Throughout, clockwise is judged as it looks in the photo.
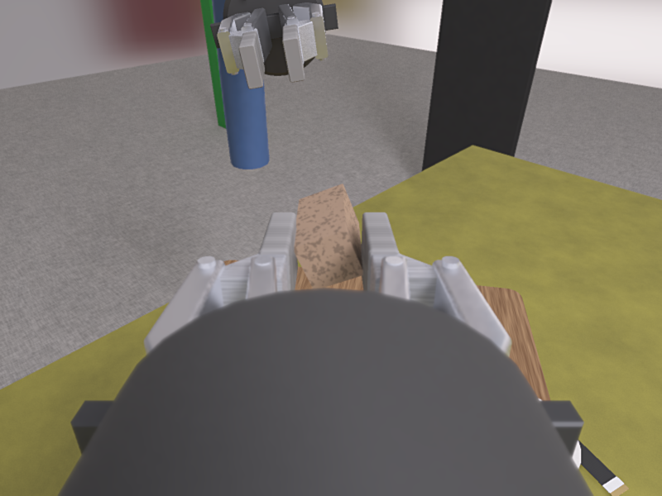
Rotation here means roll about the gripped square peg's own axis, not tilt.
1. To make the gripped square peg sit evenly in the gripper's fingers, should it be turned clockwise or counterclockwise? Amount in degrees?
Clockwise, 21 degrees
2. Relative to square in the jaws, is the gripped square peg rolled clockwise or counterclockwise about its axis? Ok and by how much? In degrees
Counterclockwise, 21 degrees
